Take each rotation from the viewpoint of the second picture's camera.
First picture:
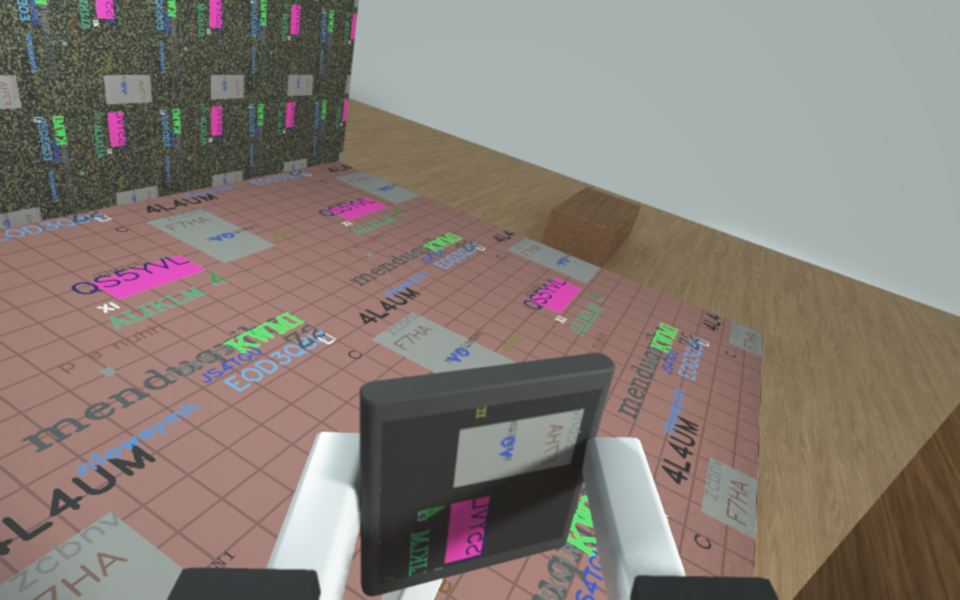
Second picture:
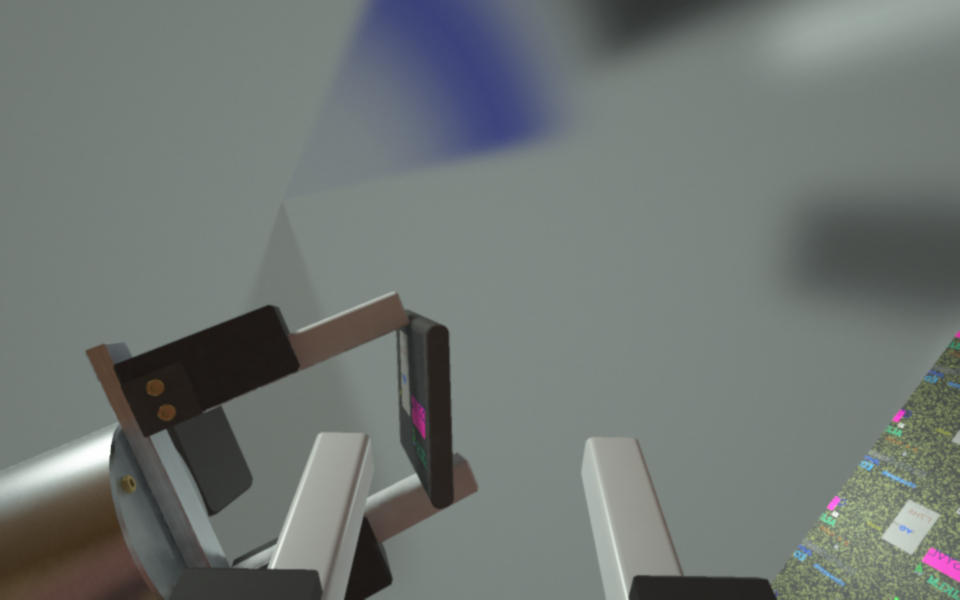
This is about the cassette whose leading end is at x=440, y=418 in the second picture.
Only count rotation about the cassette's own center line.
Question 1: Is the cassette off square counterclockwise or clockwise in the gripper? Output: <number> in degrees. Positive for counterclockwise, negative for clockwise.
-20
